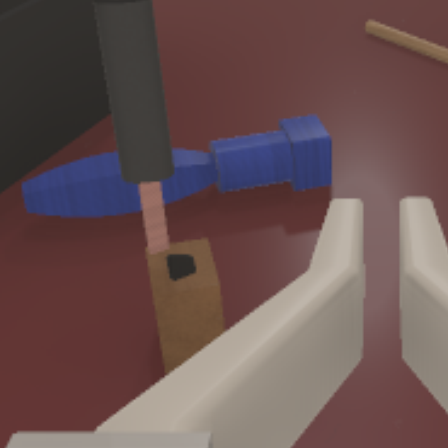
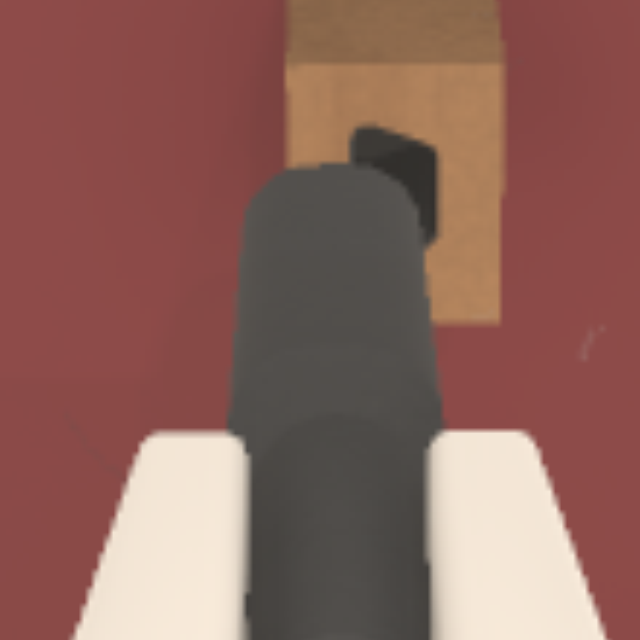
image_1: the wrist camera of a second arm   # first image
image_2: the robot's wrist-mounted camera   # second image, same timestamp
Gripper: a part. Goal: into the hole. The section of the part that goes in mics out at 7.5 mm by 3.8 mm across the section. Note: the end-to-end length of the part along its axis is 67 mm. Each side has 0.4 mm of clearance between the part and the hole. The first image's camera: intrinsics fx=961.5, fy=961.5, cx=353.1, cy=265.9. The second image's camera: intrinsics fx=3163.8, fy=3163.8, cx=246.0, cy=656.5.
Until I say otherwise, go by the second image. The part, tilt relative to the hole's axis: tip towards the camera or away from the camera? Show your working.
If it were straight, the part would be seen about 24° from end-on
It's seen about 16° from end-on
Its back end leans 24 - 16 = 8° towards the camera, so its tip points away from the camera
Answer: Away
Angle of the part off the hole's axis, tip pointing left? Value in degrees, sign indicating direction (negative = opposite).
0
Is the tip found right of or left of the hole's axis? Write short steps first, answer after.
Tip at [330, 237], hole at [394, 196]
Gap along the axis ≈ 5.6 mm
Pushed straight in, it lands at [329, 198]
Its miss has a component of 65.0 px left
Scale that way ≈ 17.4 px/mm
Offset = 65.0 / 17.4 = 3.7 mm
Answer: Left
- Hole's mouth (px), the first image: [181, 265]
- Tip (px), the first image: [158, 244]
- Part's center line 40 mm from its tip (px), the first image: [126, 30]
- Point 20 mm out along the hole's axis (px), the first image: [169, 174]
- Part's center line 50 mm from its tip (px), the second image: [337, 562]
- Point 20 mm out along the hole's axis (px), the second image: [402, 347]
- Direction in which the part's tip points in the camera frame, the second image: [0.02, -0.39, 0.92]
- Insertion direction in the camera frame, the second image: [0.02, -0.52, 0.86]
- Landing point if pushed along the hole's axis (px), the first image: [161, 268]
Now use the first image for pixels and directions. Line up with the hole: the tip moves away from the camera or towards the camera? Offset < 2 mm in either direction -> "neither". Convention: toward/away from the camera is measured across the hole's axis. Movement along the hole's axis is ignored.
neither
